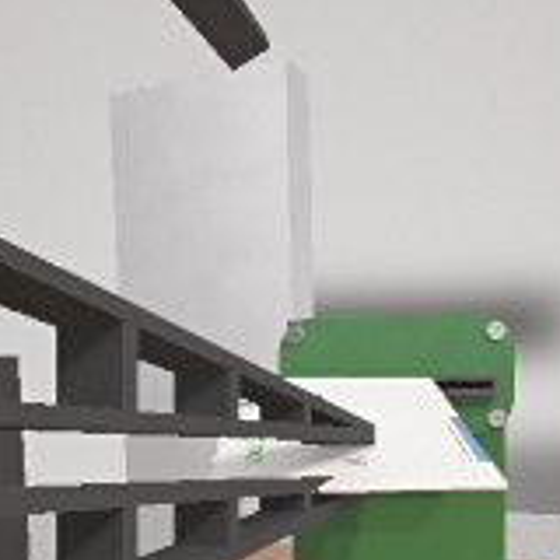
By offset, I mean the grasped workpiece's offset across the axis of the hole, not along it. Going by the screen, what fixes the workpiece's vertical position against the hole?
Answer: Bring it lower
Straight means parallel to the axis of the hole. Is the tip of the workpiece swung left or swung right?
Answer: It's swung left.
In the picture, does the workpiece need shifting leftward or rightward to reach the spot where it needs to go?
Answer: It needs shifting rightward.
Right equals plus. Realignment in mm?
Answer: 17.6 mm
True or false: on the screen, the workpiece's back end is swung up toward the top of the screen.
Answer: False
